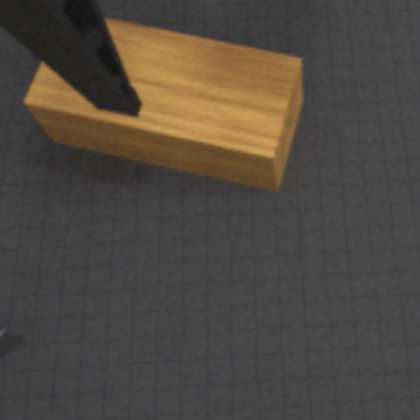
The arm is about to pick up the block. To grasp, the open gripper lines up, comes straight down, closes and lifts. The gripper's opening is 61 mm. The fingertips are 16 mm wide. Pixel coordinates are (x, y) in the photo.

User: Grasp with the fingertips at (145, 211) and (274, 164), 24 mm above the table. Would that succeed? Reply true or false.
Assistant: false
